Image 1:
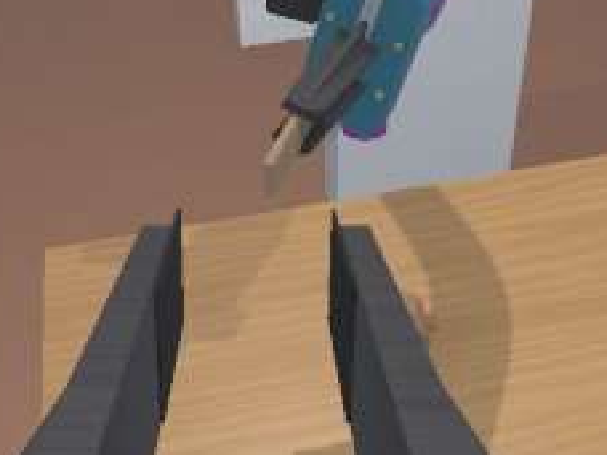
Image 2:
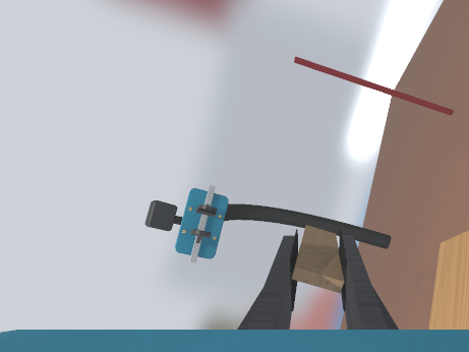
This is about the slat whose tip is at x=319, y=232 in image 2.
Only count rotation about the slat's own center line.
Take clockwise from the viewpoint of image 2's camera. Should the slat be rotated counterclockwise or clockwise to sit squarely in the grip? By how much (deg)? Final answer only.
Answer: 17 degrees counterclockwise
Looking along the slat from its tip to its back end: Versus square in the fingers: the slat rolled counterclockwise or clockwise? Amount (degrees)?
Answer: 17 degrees counterclockwise
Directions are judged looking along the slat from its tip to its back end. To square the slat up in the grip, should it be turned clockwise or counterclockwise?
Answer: clockwise
